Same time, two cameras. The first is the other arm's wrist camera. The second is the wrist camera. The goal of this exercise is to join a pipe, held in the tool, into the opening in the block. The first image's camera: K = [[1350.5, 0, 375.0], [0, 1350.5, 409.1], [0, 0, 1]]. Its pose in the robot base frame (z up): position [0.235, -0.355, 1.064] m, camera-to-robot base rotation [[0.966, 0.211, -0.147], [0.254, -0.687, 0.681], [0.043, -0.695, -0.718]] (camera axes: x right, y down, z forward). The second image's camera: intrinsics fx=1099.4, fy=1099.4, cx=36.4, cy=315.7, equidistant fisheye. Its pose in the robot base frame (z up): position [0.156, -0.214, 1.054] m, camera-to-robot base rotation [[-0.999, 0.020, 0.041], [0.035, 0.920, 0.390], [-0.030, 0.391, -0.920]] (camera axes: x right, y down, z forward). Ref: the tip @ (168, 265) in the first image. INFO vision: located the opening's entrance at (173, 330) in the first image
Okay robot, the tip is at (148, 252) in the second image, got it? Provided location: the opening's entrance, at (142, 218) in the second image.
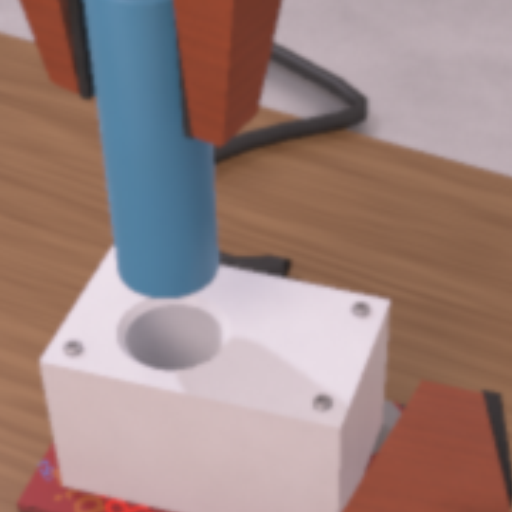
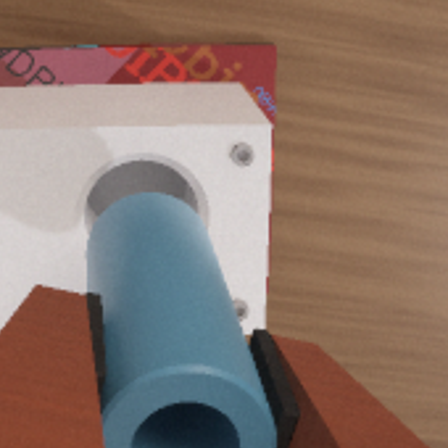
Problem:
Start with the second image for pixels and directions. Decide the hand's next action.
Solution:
It's lined up and straight, so guide it straight in.

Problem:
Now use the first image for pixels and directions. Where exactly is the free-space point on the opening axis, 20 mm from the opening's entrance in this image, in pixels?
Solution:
(167, 261)

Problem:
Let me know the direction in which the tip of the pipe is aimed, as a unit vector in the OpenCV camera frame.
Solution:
[-0.04, 0.69, 0.72]

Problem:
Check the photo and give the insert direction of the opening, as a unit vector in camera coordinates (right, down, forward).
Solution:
[-0.04, 0.69, 0.72]

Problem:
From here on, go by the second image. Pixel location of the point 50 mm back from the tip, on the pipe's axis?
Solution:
(173, 382)

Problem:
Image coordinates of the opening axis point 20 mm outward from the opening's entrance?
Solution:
(149, 254)

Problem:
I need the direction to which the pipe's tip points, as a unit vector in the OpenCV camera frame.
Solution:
[0.03, -0.39, 0.92]

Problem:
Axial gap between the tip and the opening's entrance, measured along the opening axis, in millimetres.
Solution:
19 mm

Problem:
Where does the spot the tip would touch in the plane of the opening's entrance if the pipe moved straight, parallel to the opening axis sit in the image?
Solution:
(142, 218)

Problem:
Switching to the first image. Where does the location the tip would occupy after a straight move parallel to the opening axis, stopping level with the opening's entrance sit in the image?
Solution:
(174, 330)
